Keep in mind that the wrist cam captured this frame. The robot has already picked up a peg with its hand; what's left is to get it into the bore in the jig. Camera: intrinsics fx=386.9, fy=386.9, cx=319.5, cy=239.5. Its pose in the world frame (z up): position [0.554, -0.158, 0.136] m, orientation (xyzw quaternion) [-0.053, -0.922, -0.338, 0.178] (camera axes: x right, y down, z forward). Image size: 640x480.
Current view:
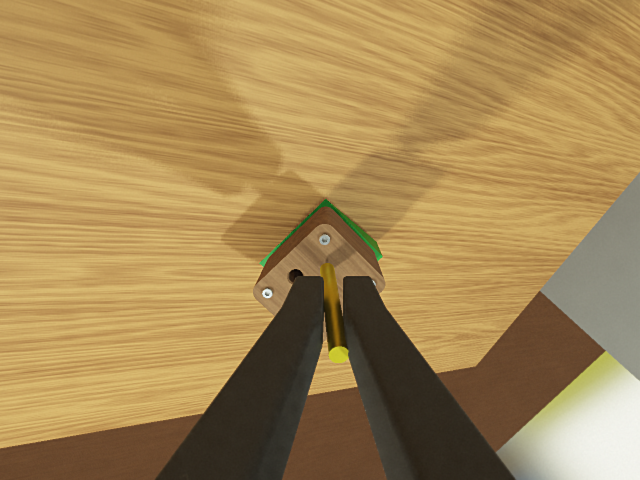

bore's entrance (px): (295, 276)
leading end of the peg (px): (327, 269)
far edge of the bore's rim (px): (294, 283)
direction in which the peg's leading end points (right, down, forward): [-0.05, -0.40, 0.92]
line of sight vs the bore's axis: 21.6°
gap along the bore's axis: 0.35 cm
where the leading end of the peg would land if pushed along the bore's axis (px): (327, 266)

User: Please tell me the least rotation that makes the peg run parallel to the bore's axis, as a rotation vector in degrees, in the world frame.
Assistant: [8, 4, -1]

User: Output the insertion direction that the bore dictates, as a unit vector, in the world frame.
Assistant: [-0.36, 0.41, -0.84]

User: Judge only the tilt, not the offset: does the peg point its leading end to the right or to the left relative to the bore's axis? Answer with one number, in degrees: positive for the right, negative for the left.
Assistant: -5.2

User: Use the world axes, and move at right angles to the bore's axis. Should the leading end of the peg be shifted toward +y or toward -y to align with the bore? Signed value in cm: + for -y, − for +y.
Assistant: -0.44

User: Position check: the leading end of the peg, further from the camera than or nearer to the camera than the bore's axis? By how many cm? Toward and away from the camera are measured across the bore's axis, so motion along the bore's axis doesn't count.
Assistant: 0.59 cm nearer

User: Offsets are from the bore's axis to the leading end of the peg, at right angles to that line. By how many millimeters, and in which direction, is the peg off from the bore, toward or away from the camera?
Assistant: 5.9 mm toward the camera

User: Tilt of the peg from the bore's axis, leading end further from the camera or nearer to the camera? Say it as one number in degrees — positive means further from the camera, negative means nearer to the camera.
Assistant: -7.4

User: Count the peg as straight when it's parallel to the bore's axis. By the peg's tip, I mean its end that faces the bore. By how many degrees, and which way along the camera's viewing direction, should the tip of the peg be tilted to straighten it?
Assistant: 7.4° away from the camera
